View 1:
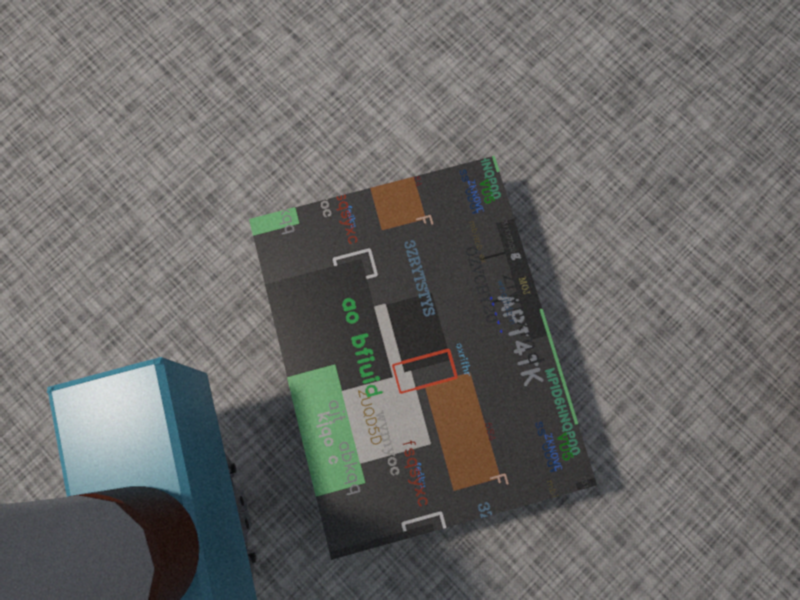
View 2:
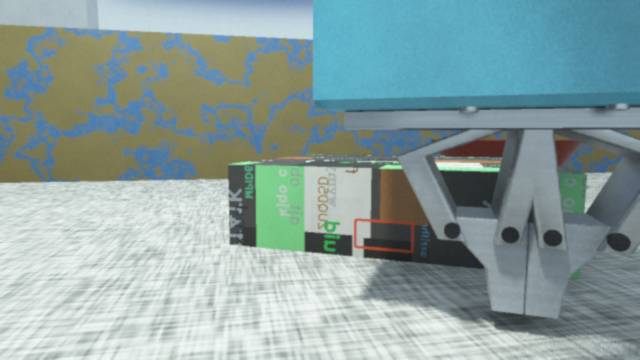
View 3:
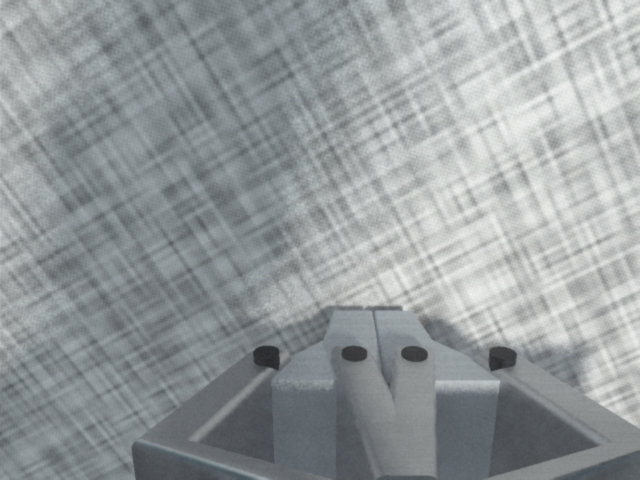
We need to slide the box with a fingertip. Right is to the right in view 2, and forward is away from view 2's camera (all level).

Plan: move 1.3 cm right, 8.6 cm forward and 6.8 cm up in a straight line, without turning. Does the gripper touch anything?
Yes.
